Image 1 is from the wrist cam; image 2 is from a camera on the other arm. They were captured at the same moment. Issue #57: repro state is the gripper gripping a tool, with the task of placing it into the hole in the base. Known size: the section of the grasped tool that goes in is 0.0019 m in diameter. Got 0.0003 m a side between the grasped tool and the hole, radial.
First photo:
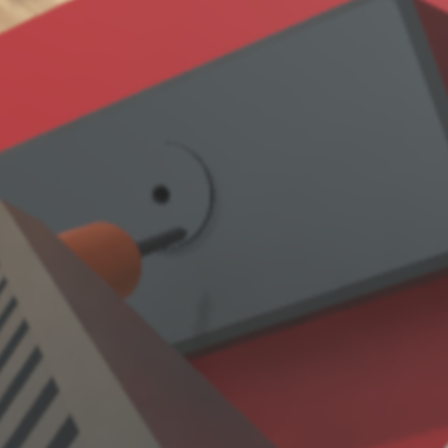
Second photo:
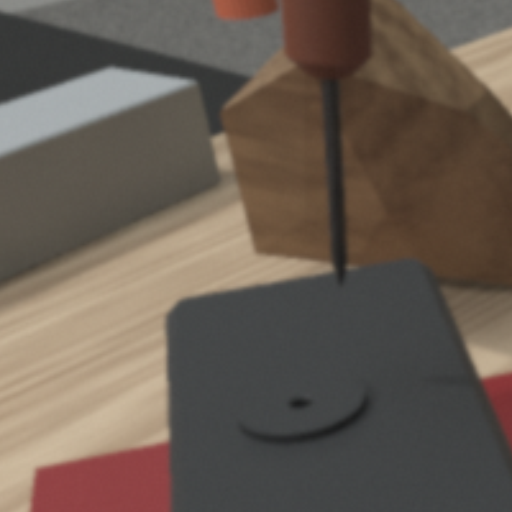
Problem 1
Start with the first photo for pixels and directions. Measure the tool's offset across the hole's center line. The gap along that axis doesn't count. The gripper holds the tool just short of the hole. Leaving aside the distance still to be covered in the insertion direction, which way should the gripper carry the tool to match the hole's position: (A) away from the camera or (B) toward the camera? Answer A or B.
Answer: A
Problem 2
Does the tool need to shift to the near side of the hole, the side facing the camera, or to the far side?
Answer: far
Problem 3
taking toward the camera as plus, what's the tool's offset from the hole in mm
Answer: +8 mm
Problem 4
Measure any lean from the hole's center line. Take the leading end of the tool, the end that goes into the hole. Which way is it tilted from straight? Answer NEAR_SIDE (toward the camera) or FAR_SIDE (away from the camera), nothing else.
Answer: FAR_SIDE
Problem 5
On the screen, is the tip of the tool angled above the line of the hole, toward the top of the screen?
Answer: Yes
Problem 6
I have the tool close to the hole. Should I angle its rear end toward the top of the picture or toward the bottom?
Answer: Top
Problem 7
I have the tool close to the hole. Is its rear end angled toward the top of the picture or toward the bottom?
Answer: Bottom
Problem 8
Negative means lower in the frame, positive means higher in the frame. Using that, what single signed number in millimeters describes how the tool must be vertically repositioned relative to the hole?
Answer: +5 mm
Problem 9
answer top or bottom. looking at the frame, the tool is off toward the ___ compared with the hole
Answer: bottom
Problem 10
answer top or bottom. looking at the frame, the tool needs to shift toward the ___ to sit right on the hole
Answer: top
